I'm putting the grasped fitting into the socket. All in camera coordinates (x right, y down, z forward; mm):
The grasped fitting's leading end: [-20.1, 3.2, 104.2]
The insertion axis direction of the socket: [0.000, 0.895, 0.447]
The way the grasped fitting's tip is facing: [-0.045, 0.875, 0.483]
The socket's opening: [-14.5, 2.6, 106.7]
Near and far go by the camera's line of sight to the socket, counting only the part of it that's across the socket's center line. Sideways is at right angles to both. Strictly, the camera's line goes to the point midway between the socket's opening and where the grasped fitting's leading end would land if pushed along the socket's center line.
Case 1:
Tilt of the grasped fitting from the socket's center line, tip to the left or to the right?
Left
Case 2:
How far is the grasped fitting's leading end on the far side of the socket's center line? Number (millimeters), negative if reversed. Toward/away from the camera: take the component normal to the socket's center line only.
-1.4
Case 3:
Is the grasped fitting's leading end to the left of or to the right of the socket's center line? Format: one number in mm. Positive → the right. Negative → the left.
-6.0
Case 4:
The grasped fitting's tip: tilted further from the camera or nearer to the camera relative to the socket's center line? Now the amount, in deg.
3° further
